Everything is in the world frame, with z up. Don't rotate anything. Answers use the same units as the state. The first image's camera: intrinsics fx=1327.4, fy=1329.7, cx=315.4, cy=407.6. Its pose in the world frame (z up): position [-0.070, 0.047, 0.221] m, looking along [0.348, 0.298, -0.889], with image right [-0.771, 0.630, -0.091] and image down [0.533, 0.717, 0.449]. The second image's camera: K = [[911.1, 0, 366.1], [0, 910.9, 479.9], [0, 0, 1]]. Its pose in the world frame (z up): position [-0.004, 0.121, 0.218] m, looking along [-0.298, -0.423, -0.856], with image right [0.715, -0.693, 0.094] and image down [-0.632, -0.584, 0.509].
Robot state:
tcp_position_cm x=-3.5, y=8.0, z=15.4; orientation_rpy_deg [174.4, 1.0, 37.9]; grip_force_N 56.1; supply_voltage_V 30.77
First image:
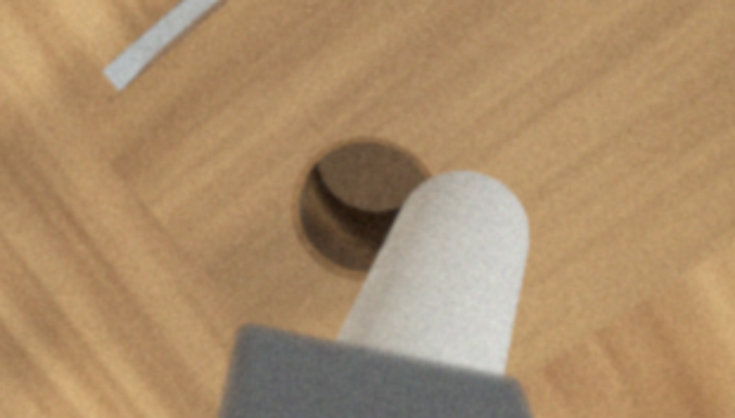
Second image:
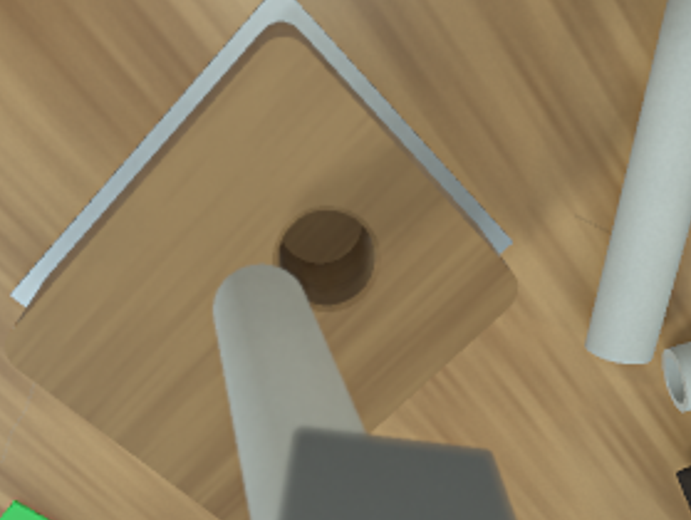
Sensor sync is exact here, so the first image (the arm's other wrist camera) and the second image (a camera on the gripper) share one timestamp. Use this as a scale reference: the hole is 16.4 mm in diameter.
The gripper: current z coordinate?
15.4

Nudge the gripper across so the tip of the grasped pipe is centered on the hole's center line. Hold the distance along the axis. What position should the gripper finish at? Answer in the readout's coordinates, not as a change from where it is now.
x=-2.5, y=7.4, z=15.4
